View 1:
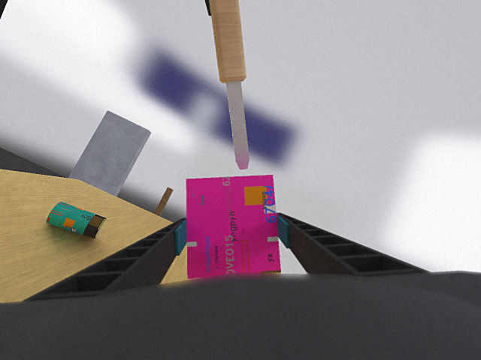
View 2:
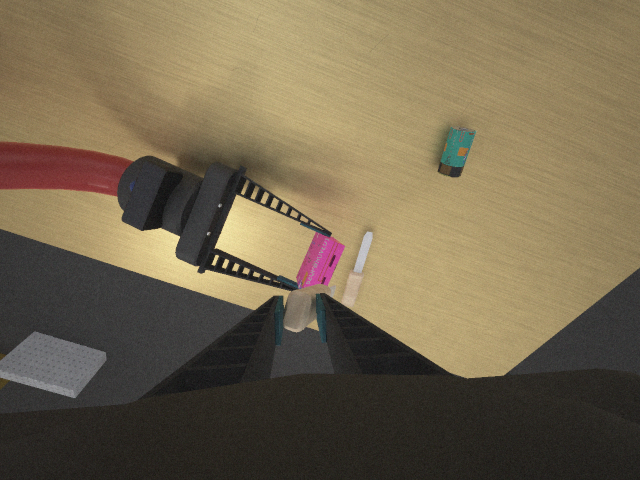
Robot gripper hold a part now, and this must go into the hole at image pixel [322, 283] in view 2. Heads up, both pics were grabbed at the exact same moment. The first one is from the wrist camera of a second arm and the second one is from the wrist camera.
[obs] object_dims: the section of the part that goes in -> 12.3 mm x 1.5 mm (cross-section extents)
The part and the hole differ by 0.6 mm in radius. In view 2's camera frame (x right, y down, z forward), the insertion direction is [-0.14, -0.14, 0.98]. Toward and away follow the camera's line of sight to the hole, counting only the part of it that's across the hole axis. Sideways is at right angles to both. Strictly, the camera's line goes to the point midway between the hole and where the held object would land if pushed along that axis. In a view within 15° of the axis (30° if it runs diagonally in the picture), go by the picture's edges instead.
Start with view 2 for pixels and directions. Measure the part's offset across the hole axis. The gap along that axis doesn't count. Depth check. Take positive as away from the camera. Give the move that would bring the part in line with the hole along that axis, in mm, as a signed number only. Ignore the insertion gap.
-10
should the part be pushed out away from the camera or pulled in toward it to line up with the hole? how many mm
pulled in toward the camera, 10 mm
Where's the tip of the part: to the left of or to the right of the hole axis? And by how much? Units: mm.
7 mm right
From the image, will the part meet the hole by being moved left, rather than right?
Yes
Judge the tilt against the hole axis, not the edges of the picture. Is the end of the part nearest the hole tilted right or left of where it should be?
right
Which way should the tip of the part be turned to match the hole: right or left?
Left
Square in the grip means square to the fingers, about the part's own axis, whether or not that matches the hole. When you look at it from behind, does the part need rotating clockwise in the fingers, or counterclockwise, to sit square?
counterclockwise
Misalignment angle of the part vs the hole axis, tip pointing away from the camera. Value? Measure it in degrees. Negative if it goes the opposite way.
22
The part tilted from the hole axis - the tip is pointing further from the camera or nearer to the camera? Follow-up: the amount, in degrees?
22° further
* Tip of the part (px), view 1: [243, 169]
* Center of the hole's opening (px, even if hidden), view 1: [244, 179]
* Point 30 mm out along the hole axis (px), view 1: [242, 145]
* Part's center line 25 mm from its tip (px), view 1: [240, 141]
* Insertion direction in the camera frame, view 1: [0.06, 0.98, -0.17]
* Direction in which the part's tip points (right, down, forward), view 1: [0.12, 0.96, 0.23]
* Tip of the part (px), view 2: [334, 290]
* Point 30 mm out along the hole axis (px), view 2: [327, 292]
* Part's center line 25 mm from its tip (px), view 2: [330, 292]
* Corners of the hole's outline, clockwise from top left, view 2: [323, 276], [326, 277], [321, 289], [318, 288]
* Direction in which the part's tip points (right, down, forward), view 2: [0.19, 0.09, 0.98]
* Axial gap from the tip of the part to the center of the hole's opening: 11 mm
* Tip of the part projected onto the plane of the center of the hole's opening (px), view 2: [332, 287]
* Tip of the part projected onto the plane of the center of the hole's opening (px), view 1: [244, 181]
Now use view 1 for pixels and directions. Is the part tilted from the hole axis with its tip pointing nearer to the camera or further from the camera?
Further
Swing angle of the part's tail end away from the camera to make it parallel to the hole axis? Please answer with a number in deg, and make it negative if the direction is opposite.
24
